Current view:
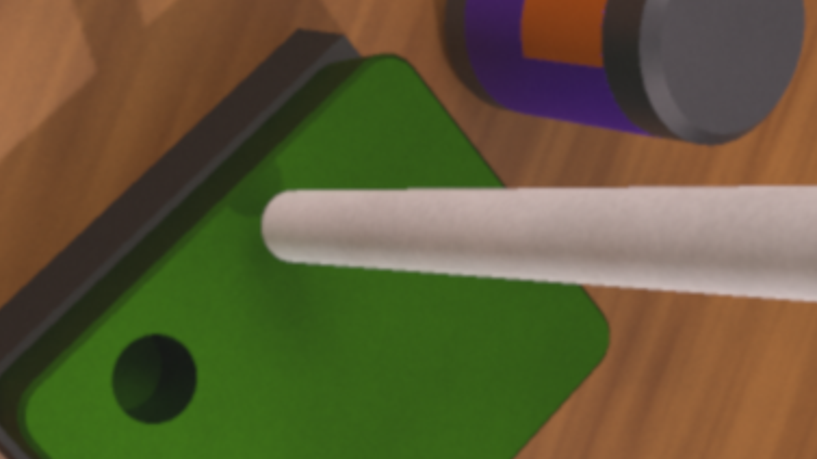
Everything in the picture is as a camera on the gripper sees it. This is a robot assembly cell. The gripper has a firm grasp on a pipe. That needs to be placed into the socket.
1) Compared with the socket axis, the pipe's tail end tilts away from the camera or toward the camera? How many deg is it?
Away, 4°
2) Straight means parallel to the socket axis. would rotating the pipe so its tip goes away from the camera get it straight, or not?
yes
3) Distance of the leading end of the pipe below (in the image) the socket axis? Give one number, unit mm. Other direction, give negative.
-22.8
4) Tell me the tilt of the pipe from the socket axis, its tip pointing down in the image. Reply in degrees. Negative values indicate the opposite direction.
1
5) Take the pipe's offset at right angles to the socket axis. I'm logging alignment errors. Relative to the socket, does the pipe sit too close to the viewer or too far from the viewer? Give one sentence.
It sits too far from the viewer.
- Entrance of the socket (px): [155, 379]
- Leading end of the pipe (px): [293, 226]
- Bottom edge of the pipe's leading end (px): [287, 260]
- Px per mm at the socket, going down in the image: 7.6
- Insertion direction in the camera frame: [-0.36, -0.01, 0.93]
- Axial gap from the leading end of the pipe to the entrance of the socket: 7.2 mm
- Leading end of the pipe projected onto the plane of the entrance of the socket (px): [271, 225]
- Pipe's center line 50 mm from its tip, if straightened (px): [499, 235]
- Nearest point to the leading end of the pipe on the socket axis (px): [173, 385]
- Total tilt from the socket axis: 4°
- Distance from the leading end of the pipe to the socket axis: 26.1 mm
